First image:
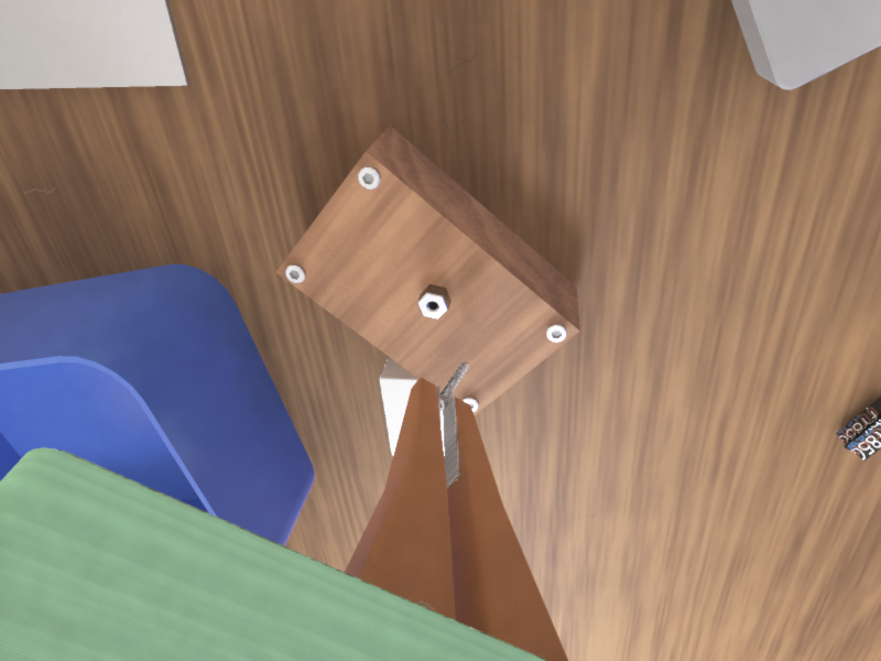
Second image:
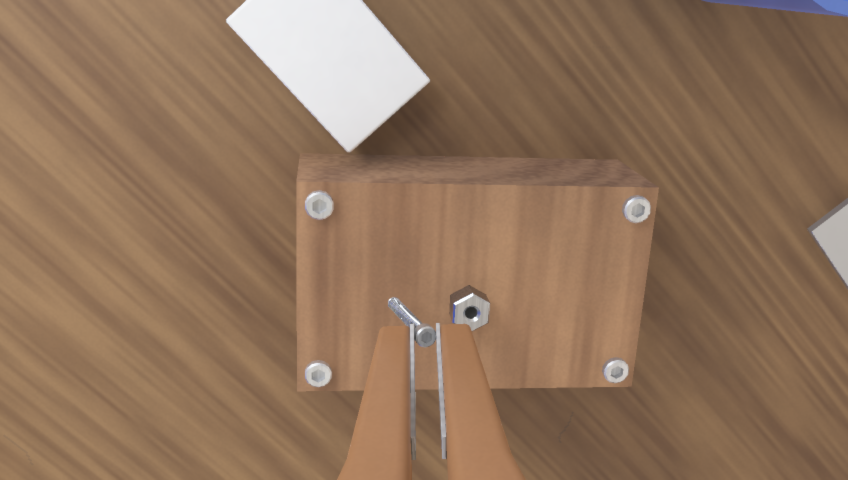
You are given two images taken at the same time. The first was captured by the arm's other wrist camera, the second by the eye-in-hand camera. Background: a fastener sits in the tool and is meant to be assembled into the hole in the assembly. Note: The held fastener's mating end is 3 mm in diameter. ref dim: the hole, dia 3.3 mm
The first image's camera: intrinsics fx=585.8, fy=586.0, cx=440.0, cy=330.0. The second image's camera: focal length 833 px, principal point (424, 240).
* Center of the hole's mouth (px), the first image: (432, 306)
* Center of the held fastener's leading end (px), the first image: (464, 365)
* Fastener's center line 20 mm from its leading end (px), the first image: (443, 397)
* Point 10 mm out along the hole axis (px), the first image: (427, 322)
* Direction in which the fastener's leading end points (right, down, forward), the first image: [0.37, -0.44, 0.82]
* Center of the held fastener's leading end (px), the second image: (393, 302)
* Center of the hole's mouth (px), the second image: (471, 313)
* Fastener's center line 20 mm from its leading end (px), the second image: (420, 330)
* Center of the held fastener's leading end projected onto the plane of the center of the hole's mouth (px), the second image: (391, 291)
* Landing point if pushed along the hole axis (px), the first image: (467, 353)

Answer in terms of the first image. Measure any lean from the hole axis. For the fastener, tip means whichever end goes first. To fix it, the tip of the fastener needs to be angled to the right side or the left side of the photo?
It needs to be angled to the left side.

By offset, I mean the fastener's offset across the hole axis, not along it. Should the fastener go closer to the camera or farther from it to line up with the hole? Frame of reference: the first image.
Closer

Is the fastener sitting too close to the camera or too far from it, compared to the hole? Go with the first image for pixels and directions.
Too far

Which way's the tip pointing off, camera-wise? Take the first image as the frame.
Away from the camera.

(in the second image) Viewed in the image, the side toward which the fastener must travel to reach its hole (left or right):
Right

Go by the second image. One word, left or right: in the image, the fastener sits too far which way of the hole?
left
